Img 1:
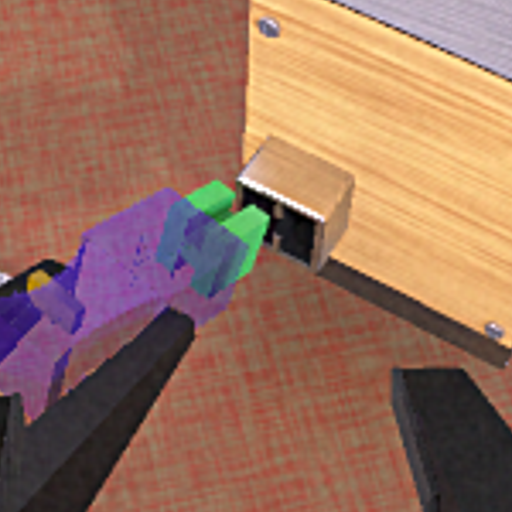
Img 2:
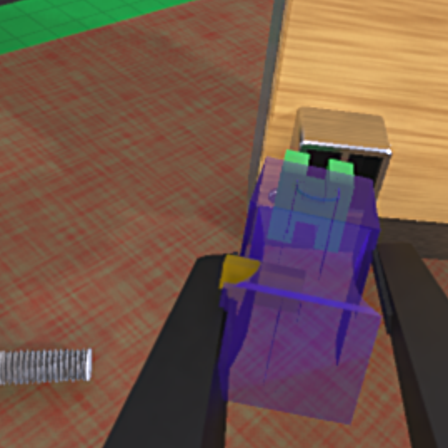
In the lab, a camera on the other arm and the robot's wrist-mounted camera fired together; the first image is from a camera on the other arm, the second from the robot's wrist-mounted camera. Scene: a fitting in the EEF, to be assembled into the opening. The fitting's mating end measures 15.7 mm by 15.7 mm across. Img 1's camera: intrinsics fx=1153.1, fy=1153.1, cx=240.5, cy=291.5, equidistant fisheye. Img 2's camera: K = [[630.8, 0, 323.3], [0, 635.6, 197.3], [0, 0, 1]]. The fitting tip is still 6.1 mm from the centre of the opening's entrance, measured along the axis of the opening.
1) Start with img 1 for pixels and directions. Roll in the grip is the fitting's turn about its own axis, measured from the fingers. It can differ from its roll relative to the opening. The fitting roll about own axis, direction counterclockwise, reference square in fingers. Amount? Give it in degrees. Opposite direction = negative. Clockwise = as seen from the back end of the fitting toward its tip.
-15
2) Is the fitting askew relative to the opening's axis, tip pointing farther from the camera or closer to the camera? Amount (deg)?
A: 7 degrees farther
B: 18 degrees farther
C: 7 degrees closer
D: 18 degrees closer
B
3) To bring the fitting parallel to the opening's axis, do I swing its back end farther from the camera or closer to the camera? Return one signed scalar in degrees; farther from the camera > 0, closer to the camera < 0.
18
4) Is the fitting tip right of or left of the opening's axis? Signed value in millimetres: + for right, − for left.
-8.0
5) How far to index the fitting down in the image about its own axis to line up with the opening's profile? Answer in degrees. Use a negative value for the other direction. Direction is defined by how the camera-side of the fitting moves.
-2
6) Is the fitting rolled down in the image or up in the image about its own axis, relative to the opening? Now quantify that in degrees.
down, 2 degrees
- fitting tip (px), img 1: x=235, y=224
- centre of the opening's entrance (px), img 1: x=276, y=227
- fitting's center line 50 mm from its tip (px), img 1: x=81, y=319
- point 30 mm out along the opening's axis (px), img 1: x=207, y=325
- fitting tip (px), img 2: x=312, y=186
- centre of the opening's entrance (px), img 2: x=338, y=182
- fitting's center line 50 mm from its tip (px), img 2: x=301, y=288
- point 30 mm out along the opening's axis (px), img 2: x=350, y=275
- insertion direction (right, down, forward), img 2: [-0.07, -0.68, 0.73]
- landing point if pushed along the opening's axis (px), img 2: x=311, y=170
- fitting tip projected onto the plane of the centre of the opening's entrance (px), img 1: x=249, y=205
